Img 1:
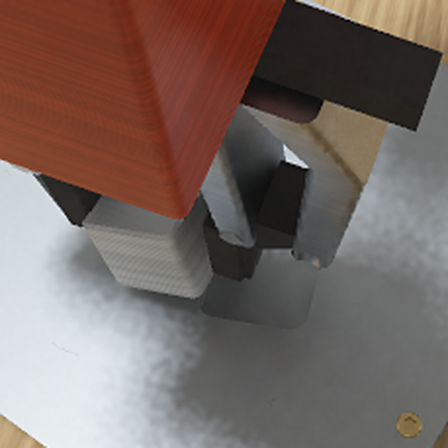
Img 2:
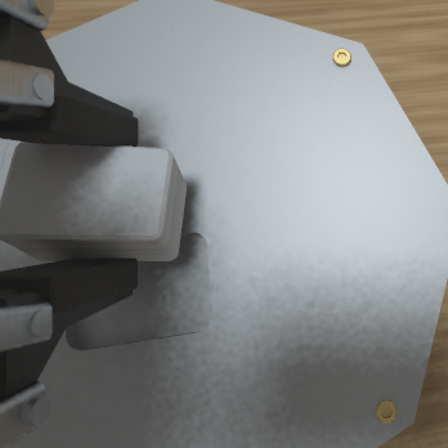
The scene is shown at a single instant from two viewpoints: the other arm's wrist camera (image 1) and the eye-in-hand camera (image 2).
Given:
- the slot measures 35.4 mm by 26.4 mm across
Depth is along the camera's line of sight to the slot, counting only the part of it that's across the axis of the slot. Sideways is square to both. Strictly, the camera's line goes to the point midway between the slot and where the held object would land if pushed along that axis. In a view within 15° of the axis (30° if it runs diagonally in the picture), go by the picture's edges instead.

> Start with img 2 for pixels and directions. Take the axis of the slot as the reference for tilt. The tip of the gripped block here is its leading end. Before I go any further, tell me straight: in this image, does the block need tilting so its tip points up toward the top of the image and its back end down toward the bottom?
Yes
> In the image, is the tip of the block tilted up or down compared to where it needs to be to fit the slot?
down
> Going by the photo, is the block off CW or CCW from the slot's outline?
It's off 7° CW.
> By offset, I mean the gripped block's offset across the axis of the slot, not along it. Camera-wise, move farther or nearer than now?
Nearer
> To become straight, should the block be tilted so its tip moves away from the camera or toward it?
It should be tilted so its tip moves toward the camera.
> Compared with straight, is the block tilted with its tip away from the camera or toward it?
It's tilted with its tip away from the camera.
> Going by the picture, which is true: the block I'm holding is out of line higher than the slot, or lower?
higher
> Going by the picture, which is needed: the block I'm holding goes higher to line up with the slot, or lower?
lower
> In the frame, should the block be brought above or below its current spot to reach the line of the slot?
Below
